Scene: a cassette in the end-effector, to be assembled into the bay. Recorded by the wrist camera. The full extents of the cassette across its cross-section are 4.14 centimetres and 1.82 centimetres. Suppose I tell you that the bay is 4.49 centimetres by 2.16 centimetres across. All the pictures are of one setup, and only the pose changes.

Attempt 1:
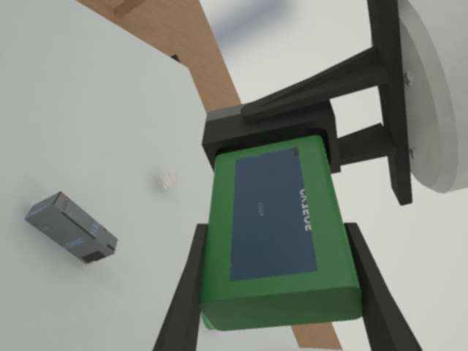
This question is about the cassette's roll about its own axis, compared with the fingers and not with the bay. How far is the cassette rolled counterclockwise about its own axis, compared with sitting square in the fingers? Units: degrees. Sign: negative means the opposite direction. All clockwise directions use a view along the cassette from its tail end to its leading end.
+13
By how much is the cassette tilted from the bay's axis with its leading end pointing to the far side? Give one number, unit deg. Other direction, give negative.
0
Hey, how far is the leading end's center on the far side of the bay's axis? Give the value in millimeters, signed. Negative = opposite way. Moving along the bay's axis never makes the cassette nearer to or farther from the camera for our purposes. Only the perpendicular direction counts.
-1
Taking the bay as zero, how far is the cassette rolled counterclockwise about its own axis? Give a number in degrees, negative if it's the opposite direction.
0
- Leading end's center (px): x=270, y=162
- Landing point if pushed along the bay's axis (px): x=270, y=157
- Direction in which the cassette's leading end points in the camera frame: [0.04, -0.68, 0.73]

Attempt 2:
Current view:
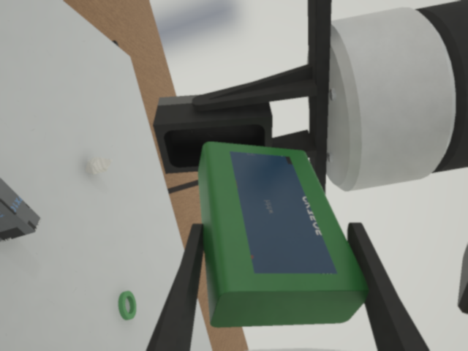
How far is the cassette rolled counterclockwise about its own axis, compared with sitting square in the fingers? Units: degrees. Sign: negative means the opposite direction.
-15
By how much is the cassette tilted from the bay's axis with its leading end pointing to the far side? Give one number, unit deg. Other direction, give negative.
0
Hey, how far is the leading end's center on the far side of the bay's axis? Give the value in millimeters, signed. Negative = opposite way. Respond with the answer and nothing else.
-6
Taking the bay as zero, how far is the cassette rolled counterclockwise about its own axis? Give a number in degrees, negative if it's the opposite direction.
-15
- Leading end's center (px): x=251, y=164
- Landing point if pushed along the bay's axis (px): x=248, y=133
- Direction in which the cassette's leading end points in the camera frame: [-0.13, -0.66, 0.74]

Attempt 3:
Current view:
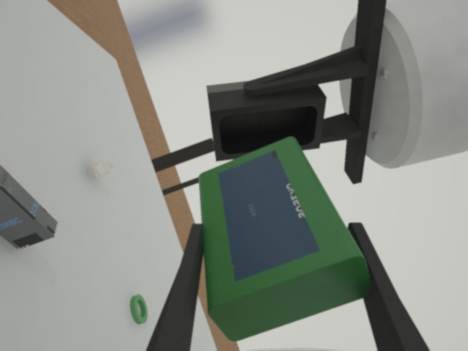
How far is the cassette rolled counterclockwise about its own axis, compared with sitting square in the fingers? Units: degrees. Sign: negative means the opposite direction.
+19
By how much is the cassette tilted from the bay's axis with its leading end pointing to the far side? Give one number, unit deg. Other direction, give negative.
+7
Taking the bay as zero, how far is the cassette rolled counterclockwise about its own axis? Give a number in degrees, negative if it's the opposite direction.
+18
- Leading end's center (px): x=252, y=172
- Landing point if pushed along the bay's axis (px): x=242, y=135
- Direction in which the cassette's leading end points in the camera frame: [-0.12, -0.56, 0.82]

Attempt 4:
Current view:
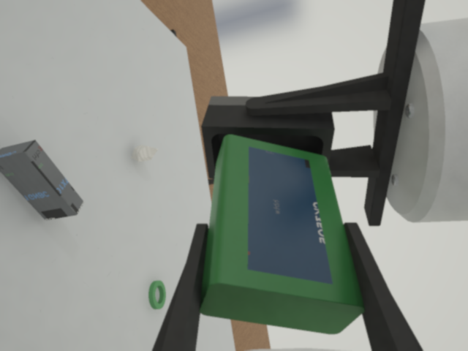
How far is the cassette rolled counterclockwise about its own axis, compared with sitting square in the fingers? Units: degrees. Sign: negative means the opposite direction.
-18
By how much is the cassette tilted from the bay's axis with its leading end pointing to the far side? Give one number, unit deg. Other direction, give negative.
0
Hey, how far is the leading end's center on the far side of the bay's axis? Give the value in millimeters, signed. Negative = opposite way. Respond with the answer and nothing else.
-2
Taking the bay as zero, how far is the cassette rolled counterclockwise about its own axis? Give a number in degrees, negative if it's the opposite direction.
-18
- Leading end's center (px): x=270, y=162
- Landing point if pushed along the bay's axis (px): x=271, y=152
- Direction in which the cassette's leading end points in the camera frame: [0.04, -0.68, 0.73]

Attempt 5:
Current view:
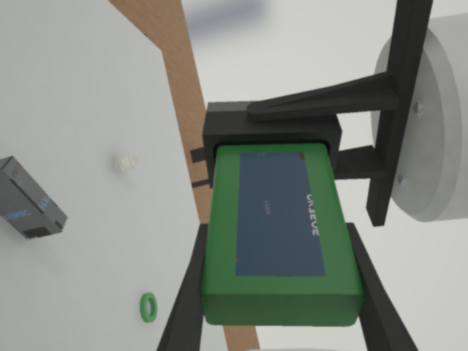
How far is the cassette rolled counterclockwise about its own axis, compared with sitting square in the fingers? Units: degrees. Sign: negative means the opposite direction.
0
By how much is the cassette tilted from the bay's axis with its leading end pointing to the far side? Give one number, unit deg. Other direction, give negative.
0
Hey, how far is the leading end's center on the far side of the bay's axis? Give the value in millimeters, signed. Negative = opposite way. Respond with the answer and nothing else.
0
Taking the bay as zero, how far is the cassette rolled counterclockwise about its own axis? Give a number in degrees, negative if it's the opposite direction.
0
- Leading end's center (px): x=270, y=162
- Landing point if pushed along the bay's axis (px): x=270, y=162
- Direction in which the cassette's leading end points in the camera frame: [0.04, -0.68, 0.73]

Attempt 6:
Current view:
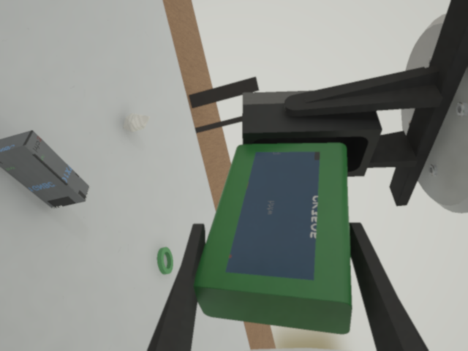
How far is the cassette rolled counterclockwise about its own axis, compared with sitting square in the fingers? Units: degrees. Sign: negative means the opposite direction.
+7
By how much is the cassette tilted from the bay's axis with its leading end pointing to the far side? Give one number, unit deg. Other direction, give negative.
+10
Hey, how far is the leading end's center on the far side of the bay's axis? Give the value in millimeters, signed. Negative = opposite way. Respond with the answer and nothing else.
-3
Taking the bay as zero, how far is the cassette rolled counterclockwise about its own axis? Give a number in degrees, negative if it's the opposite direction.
+8
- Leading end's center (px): x=290, y=161
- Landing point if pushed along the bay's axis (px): x=289, y=153
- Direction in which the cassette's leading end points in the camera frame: [0.21, -0.69, 0.70]

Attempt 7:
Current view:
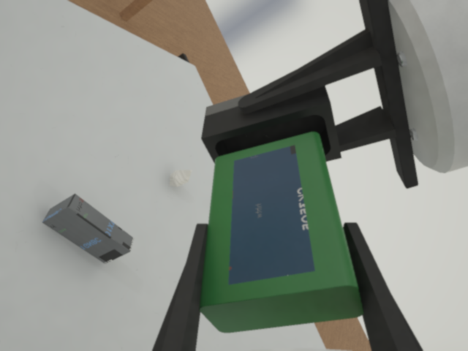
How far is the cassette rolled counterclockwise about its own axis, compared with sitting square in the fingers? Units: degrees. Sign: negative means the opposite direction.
+17
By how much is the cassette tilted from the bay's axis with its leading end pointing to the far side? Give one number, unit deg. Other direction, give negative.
0
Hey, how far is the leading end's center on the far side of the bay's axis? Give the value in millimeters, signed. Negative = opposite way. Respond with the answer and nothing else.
+1
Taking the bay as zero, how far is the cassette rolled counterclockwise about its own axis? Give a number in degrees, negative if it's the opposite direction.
0
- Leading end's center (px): x=270, y=161
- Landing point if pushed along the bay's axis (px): x=269, y=150
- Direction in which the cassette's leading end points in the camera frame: [0.03, -0.69, 0.72]

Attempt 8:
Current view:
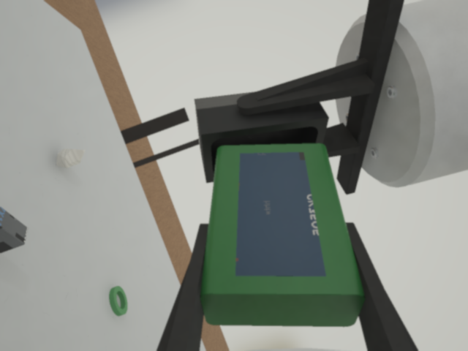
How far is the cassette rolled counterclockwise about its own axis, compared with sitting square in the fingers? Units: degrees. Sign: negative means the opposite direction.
0
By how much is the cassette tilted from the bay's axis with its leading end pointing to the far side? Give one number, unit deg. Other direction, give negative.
+9
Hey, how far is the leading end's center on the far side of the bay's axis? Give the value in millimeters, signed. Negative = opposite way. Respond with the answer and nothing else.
-3
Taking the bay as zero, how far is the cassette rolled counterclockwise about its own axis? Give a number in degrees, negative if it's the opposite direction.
+2
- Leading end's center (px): x=270, y=162
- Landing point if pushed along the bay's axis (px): x=264, y=146
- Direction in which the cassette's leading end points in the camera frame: [0.04, -0.68, 0.73]
